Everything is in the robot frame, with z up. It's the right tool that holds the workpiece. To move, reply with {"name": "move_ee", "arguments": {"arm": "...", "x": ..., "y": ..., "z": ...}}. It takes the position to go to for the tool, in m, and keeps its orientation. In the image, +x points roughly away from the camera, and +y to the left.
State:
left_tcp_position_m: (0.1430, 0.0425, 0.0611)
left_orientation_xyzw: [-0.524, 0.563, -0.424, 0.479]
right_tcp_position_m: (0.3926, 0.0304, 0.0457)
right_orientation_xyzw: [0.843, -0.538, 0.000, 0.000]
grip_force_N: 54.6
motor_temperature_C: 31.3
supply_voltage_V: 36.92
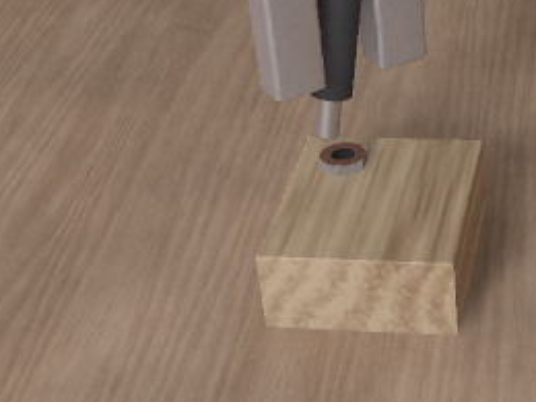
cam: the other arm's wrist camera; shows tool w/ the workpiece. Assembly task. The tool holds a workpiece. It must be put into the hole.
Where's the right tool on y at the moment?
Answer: 0.0304 m
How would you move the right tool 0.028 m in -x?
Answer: {"name": "move_ee", "arguments": {"arm": "right", "x": 0.3646, "y": 0.0304, "z": 0.0457}}
